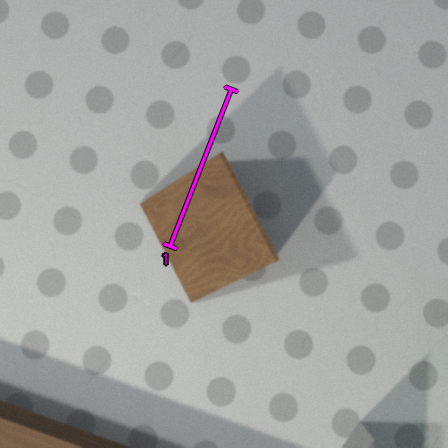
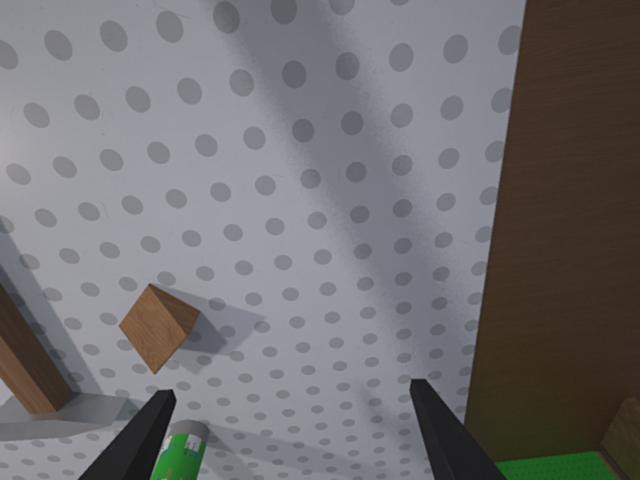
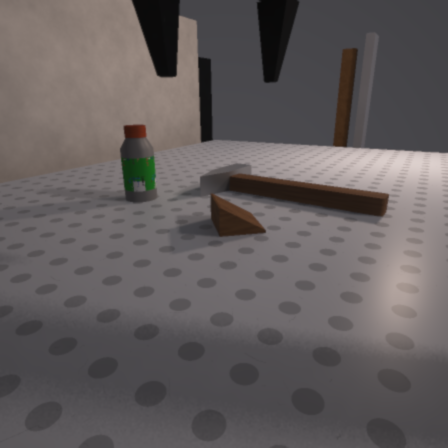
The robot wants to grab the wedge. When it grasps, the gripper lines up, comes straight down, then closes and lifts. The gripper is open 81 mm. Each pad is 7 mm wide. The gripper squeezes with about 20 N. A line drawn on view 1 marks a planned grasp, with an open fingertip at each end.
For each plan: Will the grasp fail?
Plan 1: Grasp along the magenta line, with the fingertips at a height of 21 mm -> Yes.
